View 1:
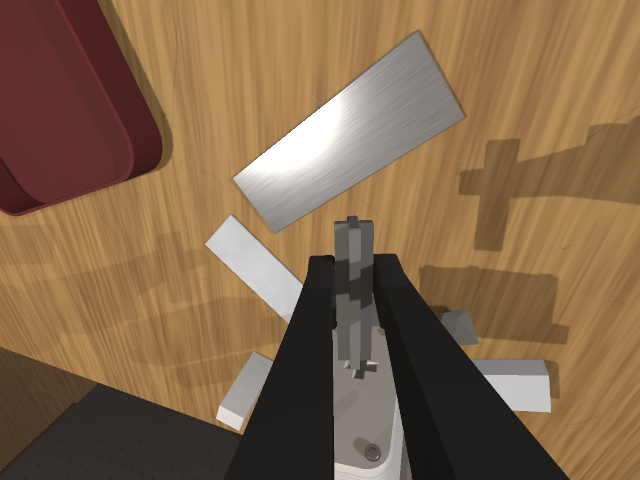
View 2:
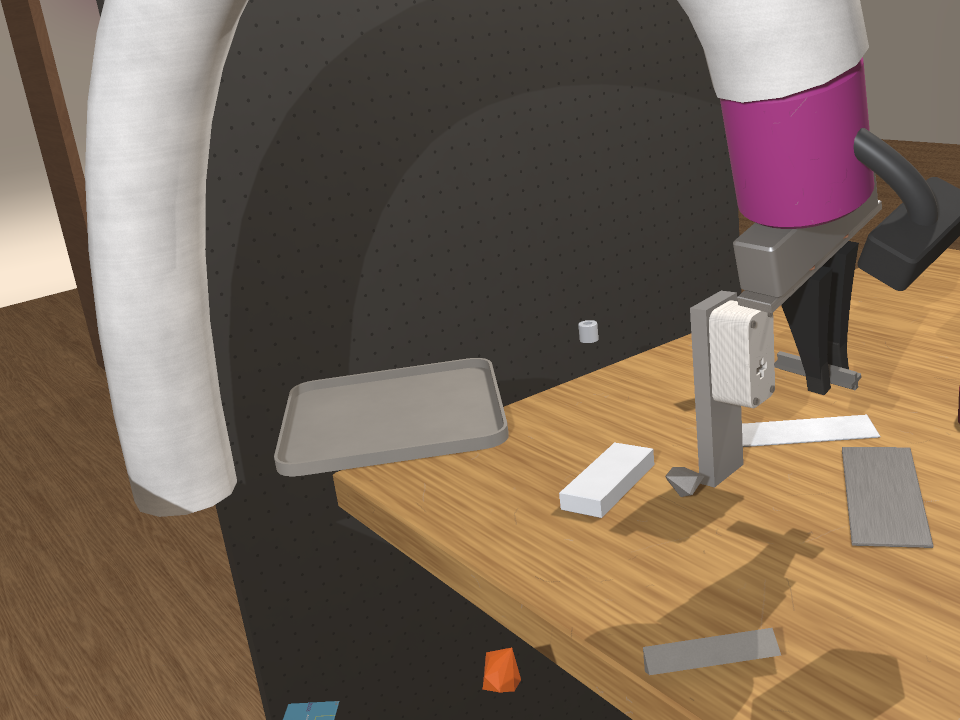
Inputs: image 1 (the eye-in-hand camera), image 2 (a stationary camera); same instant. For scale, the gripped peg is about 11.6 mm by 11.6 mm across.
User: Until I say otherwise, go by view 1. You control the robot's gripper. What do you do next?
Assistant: Tilt the gripped peg's rear end 6° left, pivoting on its tip. Turn it 16° clockwise, as seen from its rear end. Shift the gripped peg 2.1 mm right and 7.6 mm away from the camera. Then push it straight in.
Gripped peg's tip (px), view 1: [354, 357]
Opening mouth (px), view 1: [361, 365]
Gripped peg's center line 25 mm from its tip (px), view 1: [353, 298]
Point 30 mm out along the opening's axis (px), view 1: [352, 303]
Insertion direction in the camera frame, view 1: [0.16, 0.89, 0.42]
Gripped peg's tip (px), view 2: [779, 359]
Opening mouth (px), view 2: [761, 368]
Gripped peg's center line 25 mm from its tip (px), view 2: [815, 369]
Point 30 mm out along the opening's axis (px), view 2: [806, 376]
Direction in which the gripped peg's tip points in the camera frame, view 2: [-0.67, -0.24, 0.70]
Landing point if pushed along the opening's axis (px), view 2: [761, 356]
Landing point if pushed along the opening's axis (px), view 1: [357, 381]
